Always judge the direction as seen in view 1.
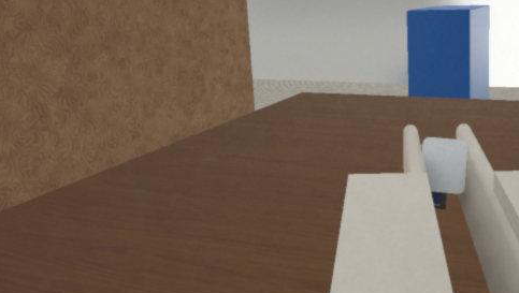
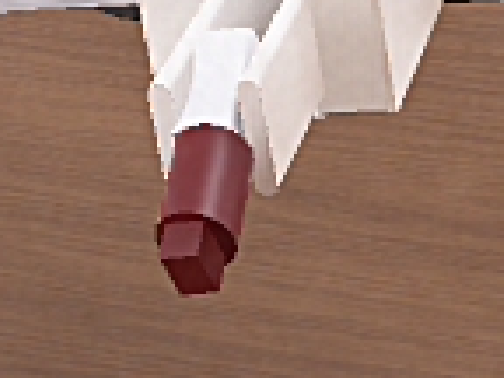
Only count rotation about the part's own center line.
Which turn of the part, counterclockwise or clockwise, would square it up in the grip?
Counterclockwise
